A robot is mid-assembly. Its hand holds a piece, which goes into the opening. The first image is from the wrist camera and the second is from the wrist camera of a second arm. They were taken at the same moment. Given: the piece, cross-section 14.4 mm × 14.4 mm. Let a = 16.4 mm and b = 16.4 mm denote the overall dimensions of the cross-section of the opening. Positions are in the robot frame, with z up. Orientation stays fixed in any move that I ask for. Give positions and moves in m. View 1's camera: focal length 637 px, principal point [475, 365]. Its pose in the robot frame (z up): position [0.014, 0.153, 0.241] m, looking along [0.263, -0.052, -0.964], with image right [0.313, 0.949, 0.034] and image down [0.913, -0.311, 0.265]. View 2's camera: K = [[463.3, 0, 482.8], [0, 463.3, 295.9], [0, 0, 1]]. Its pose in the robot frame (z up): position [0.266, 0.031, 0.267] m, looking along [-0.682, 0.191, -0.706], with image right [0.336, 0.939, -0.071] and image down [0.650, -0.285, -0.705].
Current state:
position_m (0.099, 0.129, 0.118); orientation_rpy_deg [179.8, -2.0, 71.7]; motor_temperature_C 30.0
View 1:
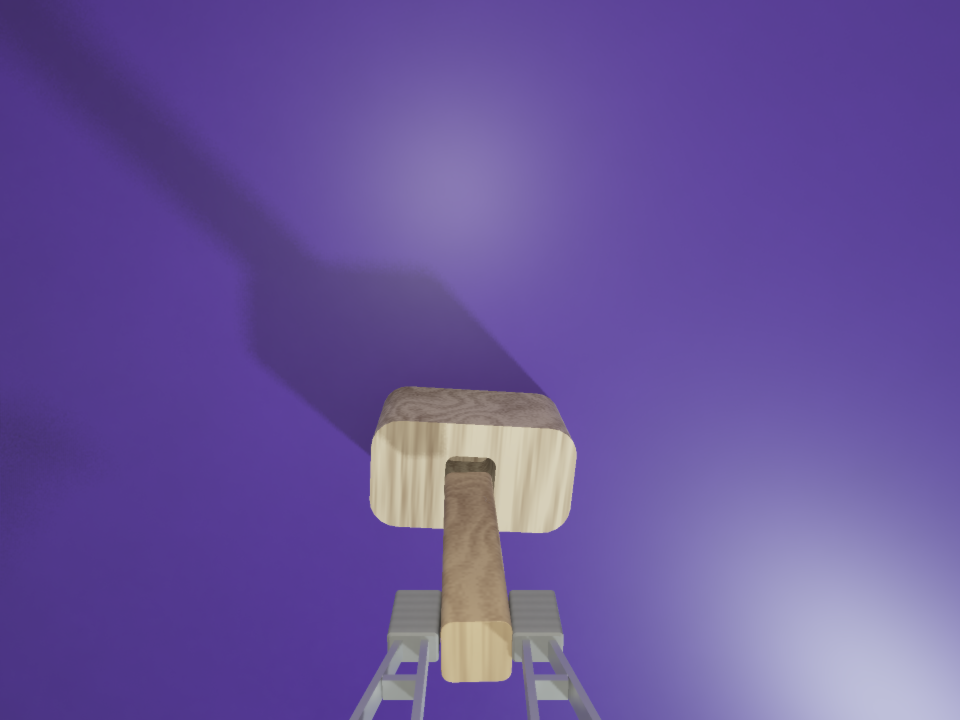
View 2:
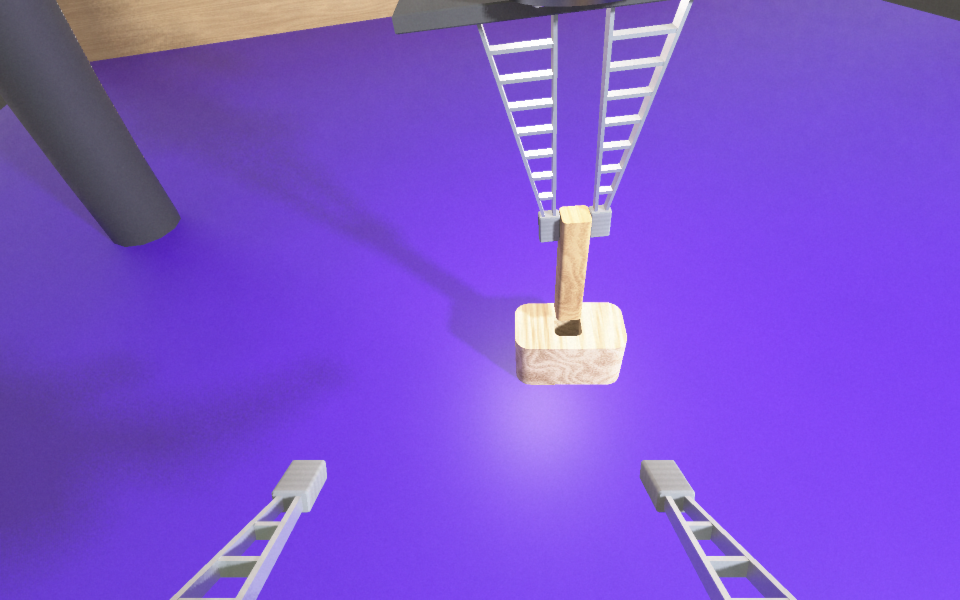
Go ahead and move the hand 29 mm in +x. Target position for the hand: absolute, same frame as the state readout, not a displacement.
(0.128, 0.129, 0.118)

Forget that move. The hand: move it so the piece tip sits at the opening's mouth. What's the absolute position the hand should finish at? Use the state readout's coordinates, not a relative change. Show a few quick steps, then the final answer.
Now at (0.099, 0.129, 0.118)
Move by (0.001, 0.000, -0.012)
x: 0.099 + 0.001 = 0.100
y: 0.129 + 0.000 = 0.129
z: 0.118 - 0.012 = 0.106
So: (0.100, 0.129, 0.106)
